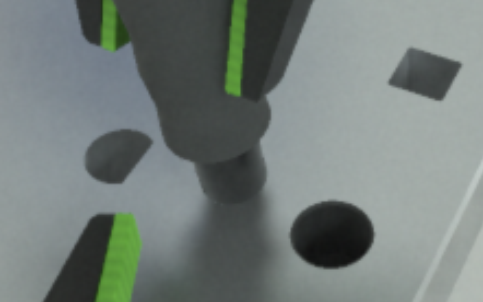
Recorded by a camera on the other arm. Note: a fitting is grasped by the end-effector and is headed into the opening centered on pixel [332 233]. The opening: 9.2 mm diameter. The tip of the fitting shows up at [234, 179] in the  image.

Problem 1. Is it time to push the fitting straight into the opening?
Not yet. Swing the fitting's upper end 6.6 deg right, pivoting on its tip. Shift the fitting 11 mm right and 8 mm to the near side. Then slide it straight in.

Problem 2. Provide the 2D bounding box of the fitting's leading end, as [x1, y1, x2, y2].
[203, 155, 266, 204]

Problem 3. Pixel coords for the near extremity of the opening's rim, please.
[336, 265]

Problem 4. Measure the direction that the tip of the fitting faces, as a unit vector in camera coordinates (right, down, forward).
[0.09, 0.69, 0.72]

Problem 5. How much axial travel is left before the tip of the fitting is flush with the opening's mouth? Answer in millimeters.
2 mm

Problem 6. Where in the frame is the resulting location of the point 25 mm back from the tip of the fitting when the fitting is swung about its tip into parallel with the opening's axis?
[215, 29]

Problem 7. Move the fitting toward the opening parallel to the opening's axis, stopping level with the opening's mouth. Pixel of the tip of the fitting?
[236, 189]
